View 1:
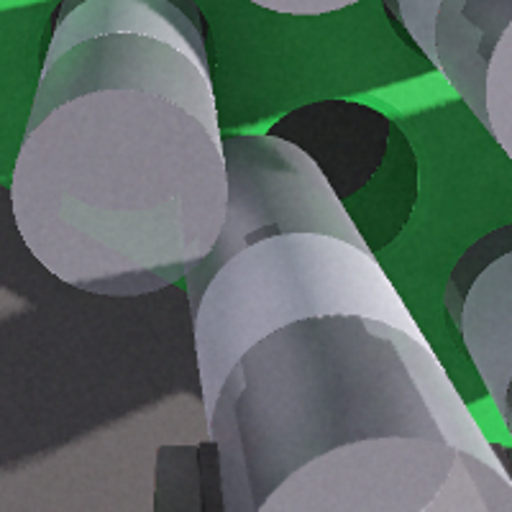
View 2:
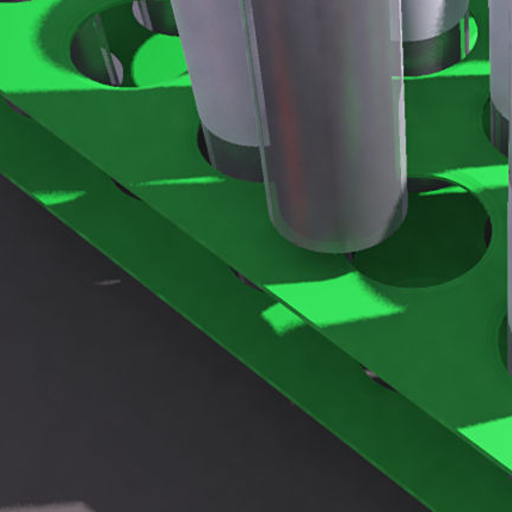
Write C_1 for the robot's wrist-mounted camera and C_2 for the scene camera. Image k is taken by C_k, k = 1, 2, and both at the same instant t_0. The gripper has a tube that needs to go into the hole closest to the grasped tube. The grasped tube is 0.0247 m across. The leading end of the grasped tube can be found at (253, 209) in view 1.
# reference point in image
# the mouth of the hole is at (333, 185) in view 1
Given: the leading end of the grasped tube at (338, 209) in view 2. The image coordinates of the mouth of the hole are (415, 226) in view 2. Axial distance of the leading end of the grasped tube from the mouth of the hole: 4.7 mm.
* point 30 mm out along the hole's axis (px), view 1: (356, 244)
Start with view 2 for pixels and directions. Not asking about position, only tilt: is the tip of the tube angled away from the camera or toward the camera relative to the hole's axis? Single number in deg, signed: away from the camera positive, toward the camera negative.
-4
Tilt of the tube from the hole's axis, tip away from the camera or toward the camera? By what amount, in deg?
toward, 4°
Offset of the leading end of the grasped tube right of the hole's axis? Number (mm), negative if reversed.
-13.3
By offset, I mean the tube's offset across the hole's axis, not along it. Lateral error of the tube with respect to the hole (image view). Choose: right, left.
Left
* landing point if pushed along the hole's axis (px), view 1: (251, 200)
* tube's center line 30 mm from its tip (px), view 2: (326, 69)
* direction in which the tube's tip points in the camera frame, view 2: [-0.04, 0.62, 0.78]
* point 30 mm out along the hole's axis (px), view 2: (405, 99)
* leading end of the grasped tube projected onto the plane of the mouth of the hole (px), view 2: (341, 227)
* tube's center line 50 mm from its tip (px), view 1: (285, 296)
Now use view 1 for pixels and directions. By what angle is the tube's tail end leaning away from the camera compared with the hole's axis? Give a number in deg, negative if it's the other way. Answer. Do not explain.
-4
